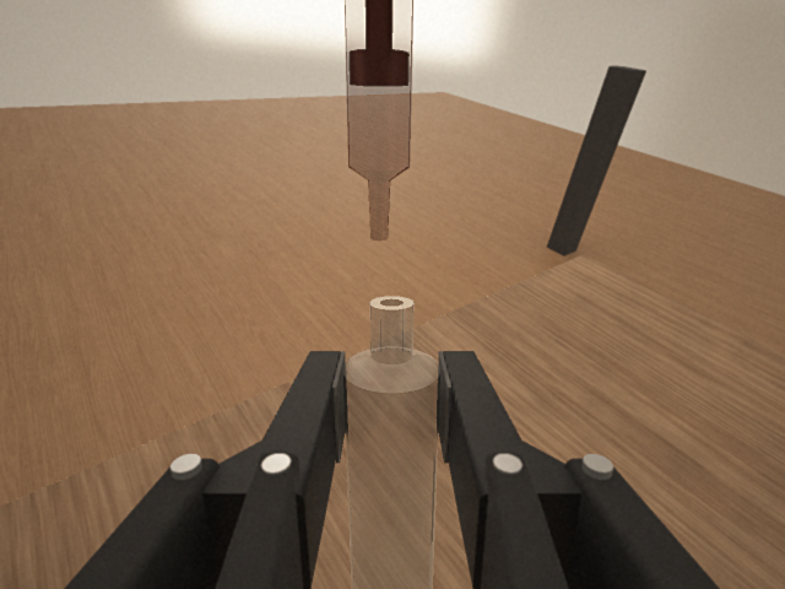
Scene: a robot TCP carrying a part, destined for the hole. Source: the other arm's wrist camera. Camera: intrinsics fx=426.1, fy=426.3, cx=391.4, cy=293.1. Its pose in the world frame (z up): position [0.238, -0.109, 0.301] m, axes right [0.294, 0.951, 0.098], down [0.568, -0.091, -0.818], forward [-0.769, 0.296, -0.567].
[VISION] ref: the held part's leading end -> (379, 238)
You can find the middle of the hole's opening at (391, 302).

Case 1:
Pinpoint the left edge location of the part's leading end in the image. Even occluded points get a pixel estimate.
(370, 238)

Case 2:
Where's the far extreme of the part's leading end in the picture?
(379, 236)

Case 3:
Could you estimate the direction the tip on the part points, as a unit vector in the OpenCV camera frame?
[-0.01, 0.92, 0.38]

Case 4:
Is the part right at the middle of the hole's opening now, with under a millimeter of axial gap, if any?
no

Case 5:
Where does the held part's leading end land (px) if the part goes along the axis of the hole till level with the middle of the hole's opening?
(379, 304)

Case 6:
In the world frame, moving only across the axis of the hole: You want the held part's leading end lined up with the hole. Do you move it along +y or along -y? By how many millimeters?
+y, 3.3 mm

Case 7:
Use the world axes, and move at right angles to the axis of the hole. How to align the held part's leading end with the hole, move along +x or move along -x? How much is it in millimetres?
-x, 0.4 mm

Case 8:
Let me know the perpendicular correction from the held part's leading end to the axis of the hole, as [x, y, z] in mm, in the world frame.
[-0.4, 3.3, -0.1]

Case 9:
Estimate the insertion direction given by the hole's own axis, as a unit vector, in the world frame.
[0.32, 0.00, -0.95]

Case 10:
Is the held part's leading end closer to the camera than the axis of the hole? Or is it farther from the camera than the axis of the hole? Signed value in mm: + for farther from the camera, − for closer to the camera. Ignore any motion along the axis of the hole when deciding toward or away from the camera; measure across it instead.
-1.4

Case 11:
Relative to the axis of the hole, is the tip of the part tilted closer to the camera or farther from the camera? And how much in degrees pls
farther, 6 degrees

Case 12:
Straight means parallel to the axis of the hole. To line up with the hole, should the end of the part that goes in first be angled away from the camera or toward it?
toward
